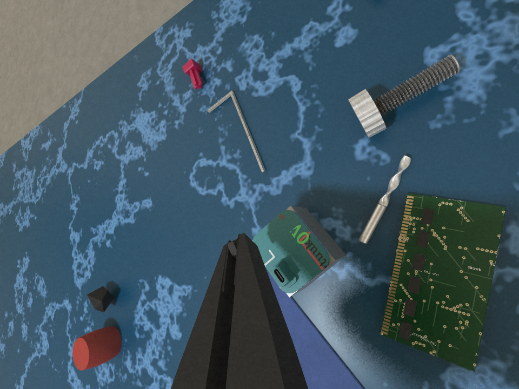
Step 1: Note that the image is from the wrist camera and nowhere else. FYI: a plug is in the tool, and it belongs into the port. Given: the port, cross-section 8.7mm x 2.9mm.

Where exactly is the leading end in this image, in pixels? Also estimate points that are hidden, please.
(256, 248)
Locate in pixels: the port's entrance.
(279, 275)
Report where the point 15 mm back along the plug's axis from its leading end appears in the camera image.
(244, 248)
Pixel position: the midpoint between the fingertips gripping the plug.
(240, 243)
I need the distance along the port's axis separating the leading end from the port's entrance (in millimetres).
3 mm
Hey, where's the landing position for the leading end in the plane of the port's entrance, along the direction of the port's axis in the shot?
(257, 248)
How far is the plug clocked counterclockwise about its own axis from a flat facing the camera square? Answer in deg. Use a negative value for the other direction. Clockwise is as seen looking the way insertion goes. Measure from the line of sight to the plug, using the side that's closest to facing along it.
27
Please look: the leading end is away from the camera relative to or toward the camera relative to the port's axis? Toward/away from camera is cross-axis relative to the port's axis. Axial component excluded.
away
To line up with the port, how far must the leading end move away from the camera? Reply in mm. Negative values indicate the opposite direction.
-11
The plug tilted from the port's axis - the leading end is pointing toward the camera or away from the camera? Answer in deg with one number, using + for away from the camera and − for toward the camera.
0
